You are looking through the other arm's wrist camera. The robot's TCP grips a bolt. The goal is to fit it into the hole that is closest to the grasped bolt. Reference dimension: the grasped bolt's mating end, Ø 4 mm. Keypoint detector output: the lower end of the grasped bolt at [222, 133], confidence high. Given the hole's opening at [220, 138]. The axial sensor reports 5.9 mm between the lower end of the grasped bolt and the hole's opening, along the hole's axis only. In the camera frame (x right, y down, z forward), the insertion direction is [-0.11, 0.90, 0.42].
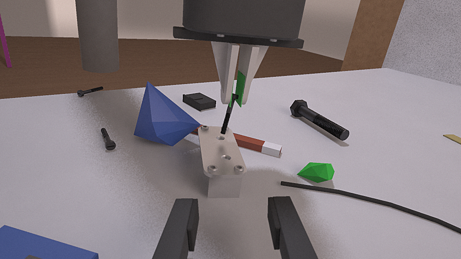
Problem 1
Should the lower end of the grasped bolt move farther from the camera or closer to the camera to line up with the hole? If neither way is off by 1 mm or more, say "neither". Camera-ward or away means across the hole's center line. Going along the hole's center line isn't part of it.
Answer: Farther

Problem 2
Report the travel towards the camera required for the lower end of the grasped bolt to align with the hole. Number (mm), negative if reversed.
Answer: -4

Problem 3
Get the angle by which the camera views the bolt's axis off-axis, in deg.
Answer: 78.0

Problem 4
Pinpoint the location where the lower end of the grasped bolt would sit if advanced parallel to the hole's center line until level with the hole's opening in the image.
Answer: [221, 140]

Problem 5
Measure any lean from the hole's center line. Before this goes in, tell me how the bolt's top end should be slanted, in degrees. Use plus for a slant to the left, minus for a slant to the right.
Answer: +9.2°

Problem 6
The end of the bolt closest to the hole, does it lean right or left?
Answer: It leans left.

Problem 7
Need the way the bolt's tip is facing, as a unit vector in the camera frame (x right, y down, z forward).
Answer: [-0.27, 0.94, 0.19]

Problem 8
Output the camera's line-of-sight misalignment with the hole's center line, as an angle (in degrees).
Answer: 63.1

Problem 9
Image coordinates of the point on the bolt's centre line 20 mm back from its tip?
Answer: [230, 107]

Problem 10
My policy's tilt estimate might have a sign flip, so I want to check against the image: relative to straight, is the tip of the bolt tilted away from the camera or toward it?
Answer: The tip is tilted toward the camera.

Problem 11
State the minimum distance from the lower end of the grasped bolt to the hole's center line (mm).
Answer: 4
